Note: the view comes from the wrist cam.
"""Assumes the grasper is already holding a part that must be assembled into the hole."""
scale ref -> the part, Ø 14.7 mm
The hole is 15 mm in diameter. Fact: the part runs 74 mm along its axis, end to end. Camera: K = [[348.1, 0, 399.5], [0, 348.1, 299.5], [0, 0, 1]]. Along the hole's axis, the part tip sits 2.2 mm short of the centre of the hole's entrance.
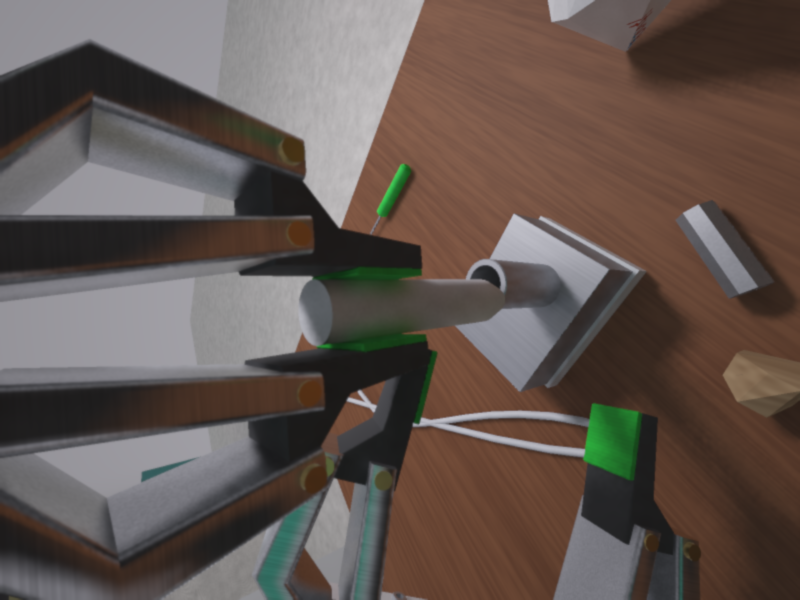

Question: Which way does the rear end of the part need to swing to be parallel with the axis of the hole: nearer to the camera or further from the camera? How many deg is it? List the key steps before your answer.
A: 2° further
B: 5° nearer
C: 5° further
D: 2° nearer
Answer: If it were straight, the part would be seen about 37° from end-on
It's seen about 32° from end-on
Its rear end leans 37 - 32 = 5° nearer to the camera, so its tip points further from the camera
=> C
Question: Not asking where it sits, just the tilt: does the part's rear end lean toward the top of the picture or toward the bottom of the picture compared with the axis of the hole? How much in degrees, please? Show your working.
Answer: Tip at [493, 299]
50 mm back along its center line: [393, 307]
If it were straight, that would be at [382, 302]
The difference has a component of 4.4 px toward the bottom of the picture
At about 3.66 px/mm, that's 4.4 / 3.66 = 1.2 mm
Its rear end leans asin(1.2 / 50) = 1° that way, so its tip points toward the top of the picture
=> 1° down
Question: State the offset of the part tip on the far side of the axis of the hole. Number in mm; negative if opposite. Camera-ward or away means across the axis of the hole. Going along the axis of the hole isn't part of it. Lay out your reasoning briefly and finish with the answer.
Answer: Tip at [493, 299], hole at [484, 284]
Gap along the axis ≈ 2.2 mm
Pushed straight in, it lands at [497, 299]
Its miss has a component of 13.4 px nearer to the camera
Scale that way ≈ 2.18 px/mm
Offset = 13.4 / 2.18 = 6.1 mm
=> -6.1
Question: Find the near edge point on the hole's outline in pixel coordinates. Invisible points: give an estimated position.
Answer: [500, 284]
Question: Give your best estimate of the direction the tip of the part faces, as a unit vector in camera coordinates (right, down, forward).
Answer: [0.73, -0.04, 0.69]
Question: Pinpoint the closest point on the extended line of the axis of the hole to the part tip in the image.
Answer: [480, 284]
